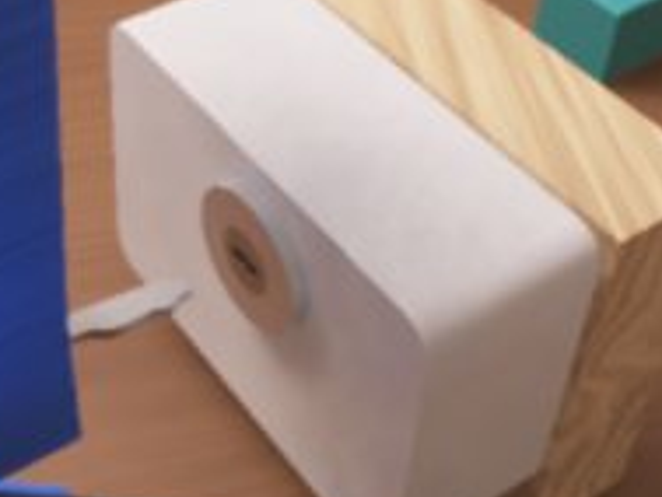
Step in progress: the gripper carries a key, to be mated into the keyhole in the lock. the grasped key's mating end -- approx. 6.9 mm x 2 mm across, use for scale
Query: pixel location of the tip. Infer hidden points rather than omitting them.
(188, 289)
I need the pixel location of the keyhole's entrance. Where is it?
(245, 261)
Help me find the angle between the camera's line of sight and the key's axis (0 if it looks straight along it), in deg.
59°
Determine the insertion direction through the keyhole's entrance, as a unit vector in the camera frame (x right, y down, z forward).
[0.85, -0.35, 0.41]
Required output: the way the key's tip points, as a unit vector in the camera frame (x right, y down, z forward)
[0.80, -0.22, 0.55]
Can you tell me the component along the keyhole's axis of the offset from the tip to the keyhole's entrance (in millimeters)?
11.4 mm
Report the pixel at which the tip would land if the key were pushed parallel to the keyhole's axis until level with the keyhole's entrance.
(245, 261)
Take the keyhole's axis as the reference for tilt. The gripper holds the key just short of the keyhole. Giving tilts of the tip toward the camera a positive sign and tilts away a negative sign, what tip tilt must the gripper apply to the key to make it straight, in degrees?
+11°
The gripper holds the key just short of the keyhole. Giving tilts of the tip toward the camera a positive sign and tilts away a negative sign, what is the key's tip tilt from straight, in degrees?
-11°
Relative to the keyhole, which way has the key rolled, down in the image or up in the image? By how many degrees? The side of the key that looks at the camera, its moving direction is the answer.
Can't tell exactly from this view: probably between 16° up and 23° down. A closer look or another angle would help.
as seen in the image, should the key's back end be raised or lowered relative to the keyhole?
it should be lowered.
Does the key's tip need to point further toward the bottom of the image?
No
